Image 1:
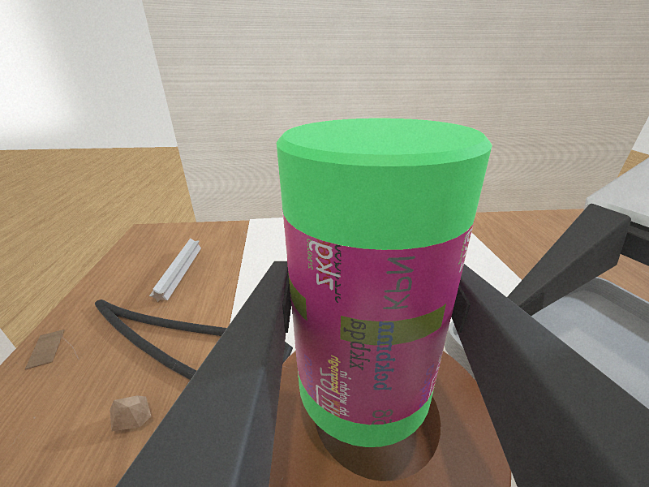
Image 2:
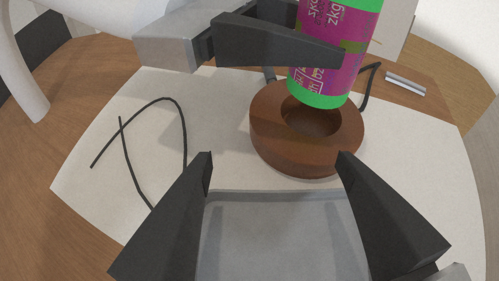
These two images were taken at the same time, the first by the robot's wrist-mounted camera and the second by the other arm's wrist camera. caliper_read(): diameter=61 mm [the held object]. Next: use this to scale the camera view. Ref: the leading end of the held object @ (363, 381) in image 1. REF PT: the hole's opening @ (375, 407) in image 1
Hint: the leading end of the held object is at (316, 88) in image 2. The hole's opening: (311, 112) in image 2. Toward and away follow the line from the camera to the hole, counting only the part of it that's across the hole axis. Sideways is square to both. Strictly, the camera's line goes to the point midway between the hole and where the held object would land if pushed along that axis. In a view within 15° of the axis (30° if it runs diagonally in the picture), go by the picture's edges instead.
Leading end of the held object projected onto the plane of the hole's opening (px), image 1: (360, 411)
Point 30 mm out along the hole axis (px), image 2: (318, 89)
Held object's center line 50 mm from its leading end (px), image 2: (330, 42)
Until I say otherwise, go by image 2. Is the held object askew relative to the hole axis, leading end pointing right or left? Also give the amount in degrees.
Left, 2 degrees
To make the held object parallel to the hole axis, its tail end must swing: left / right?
Left
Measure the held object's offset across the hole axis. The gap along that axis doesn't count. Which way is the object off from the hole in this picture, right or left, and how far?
Left, 1.6 mm
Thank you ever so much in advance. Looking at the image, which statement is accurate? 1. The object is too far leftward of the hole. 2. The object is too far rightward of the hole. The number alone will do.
1
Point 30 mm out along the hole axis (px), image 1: (381, 371)
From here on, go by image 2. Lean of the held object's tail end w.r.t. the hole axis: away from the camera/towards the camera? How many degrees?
Away, 1 degree
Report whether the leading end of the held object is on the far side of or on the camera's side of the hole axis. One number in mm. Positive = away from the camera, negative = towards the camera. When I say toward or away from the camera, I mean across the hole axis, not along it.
8.2
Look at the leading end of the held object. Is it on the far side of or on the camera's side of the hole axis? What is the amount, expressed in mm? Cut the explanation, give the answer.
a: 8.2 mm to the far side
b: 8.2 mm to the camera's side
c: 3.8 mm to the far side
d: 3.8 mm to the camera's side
a
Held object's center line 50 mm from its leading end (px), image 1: (368, 299)
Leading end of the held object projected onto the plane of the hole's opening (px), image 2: (311, 106)
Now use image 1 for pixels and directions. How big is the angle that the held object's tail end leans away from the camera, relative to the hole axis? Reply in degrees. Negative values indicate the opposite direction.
2
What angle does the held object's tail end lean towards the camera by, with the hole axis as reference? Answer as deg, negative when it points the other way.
-2
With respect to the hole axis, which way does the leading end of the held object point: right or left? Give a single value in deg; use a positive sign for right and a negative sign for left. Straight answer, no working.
2
